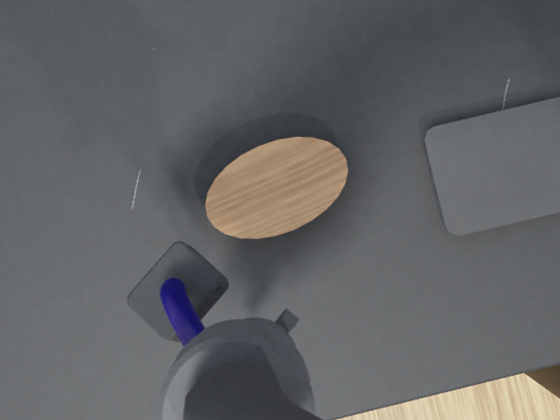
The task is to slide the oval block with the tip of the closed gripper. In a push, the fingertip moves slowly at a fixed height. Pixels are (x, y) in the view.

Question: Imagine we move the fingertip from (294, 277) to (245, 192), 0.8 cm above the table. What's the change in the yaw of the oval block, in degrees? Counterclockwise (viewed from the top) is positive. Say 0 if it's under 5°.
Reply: -34
